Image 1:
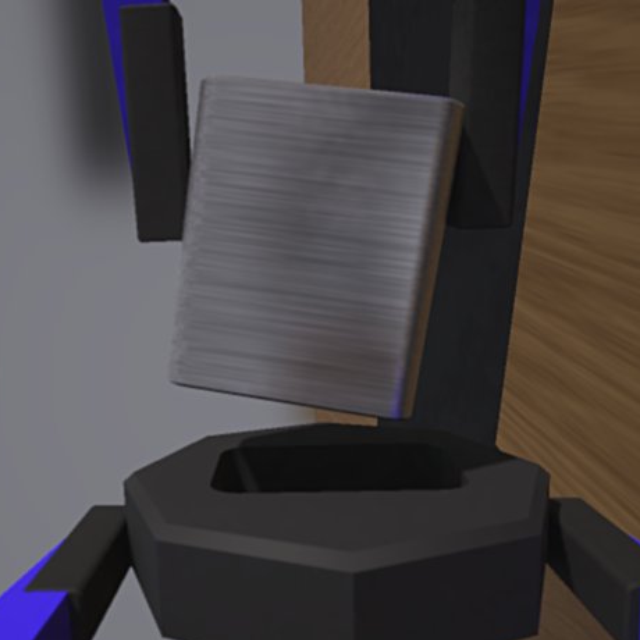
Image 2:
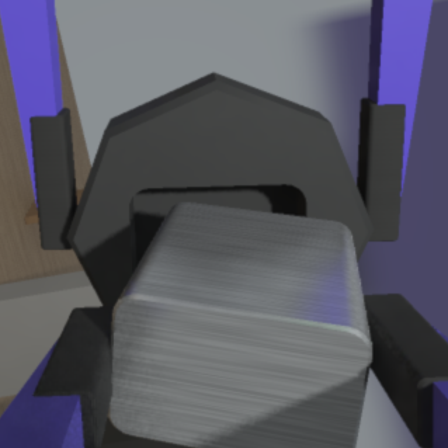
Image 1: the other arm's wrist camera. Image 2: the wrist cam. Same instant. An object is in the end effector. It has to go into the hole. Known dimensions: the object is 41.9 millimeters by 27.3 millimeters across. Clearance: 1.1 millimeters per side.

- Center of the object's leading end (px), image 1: [291, 389]
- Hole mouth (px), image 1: [333, 465]
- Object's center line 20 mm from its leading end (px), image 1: [307, 280]
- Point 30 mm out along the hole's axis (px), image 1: [331, 303]
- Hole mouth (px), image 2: [218, 242]
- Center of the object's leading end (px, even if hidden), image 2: [253, 265]
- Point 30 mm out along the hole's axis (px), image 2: [225, 294]
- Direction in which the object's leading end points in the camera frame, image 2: [0.20, -0.28, 0.94]
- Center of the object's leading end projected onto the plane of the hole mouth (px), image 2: [247, 243]
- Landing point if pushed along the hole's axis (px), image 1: [293, 465]

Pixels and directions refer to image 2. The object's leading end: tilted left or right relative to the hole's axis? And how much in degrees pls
10 deg right

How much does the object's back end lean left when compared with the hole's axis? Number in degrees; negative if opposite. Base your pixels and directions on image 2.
10

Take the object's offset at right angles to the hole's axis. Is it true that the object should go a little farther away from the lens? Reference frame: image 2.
No

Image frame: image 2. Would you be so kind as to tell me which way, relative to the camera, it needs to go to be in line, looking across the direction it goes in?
Toward the camera

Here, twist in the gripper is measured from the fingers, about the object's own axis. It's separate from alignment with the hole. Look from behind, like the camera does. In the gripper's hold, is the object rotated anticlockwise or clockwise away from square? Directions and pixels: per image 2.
It's rotated clockwise by 8 degrees.

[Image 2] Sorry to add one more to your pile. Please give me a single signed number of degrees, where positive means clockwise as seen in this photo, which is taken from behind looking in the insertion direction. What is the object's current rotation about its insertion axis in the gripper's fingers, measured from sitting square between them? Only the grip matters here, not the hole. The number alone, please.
8

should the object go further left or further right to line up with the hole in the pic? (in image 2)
further left

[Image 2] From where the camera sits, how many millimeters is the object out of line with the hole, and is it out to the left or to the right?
7 mm, to the right

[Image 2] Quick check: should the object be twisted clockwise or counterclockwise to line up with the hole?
counterclockwise

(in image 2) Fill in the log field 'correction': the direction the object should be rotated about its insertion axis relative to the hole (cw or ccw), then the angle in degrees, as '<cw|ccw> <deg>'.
ccw 6
